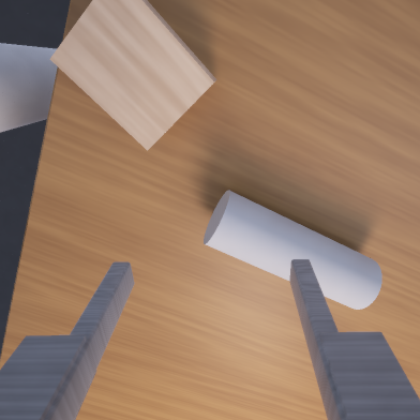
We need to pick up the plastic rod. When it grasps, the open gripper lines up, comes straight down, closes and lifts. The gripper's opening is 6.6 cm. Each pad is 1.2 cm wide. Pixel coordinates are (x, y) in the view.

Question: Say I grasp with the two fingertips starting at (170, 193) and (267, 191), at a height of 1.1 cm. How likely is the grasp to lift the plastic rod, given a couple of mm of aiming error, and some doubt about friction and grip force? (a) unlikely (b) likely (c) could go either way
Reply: a
